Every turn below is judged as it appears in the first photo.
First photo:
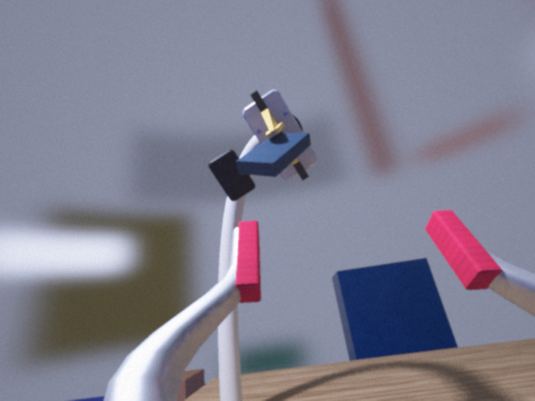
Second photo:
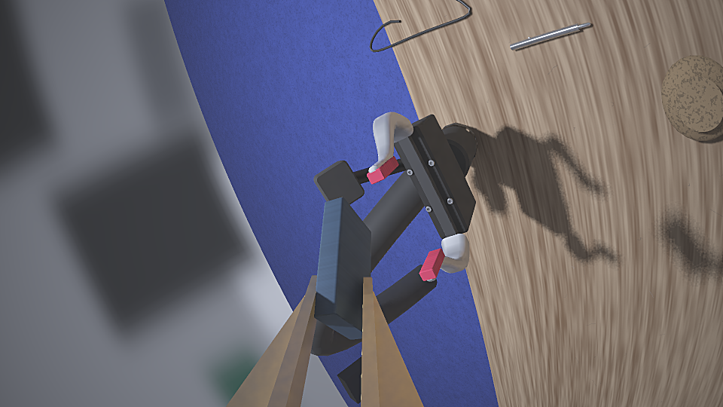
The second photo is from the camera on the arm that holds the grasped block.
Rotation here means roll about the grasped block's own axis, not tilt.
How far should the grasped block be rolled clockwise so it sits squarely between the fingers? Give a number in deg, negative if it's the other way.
-26

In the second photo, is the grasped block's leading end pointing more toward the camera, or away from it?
Away

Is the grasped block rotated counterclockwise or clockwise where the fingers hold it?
Clockwise
